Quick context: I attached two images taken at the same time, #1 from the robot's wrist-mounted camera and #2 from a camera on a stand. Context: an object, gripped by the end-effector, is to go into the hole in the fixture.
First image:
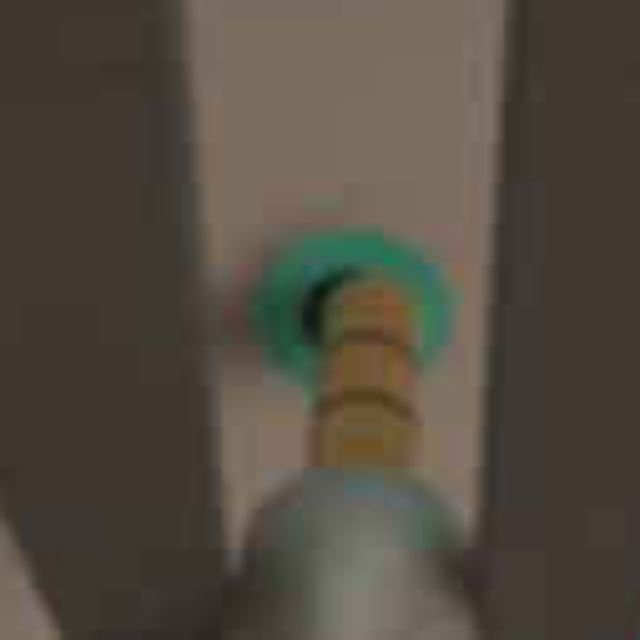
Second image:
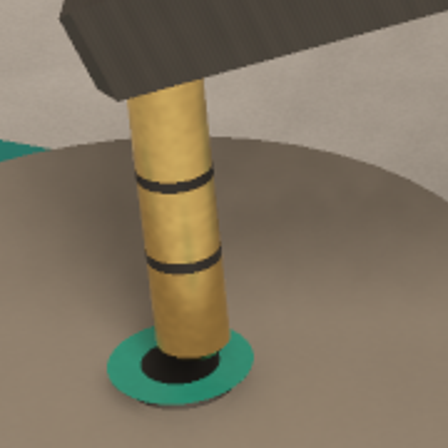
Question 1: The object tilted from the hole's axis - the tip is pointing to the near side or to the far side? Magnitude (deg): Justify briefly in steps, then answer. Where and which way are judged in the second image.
If it were straight, the object would be seen about 57° from end-on
It's seen about 59° from end-on
Its tail end leans 59 - 57 = 2° to the far side, so its tip points to the near side
Answer: Near side, 2°

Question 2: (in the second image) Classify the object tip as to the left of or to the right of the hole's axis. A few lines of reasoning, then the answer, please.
Tip at (194, 347), hole at (180, 362)
Gap along the axis ≈ 2.3 mm
Pushed straight in, it lands at (197, 370)
Its miss has a component of 15.7 px right
Scale that way ≈ 11.59 px/mm
Offset = 15.7 / 11.59 = 1.4 mm
Answer: Right

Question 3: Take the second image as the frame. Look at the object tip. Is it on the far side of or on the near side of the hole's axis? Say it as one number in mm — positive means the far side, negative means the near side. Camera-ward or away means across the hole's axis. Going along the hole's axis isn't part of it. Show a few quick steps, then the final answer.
The second image: tip at (194, 347), hole at (180, 362)
The first image: tip at (372, 310), hole at (352, 316)
Let g be the gap along the axis, d the offset away from the second image's camera, and s the offset to the right in the second image
s ≈ 1.4 mm
In the second image it looks 1.1 mm out along the axis: 0.83 g + 0.56 d = 1.1
In the first image it looks 1.3 mm across the axis (right is positive): -0.99 d - 0.16 s = 1.3
Solving: g = 2.4 mm, d = -1.5 mm
Answer: -1.5

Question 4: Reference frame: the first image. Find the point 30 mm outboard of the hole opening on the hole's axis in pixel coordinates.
(356, 564)

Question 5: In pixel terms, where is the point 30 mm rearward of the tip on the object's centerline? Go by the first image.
(355, 564)

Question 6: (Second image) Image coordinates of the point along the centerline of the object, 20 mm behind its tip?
(170, 136)

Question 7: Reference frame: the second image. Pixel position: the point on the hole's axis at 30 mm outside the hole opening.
(141, 49)

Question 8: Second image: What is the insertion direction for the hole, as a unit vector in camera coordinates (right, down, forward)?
[0.03, 0.76, 0.65]

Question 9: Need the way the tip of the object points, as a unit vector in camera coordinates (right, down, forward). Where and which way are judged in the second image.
[0.03, 0.79, 0.61]

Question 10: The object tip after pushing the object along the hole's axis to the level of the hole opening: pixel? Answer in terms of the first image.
(372, 294)
